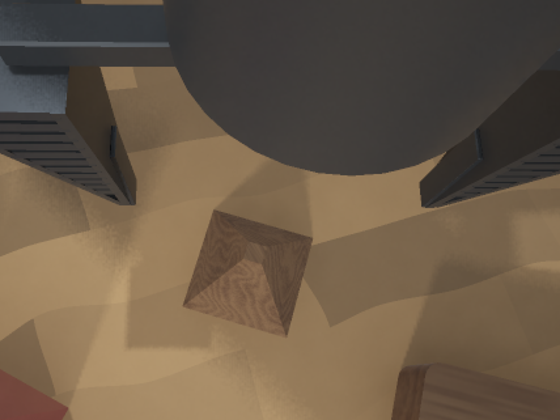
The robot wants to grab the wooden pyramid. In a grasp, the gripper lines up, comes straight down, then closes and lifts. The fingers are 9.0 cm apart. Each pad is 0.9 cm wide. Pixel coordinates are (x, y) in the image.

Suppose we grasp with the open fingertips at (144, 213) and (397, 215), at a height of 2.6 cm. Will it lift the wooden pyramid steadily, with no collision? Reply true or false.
false
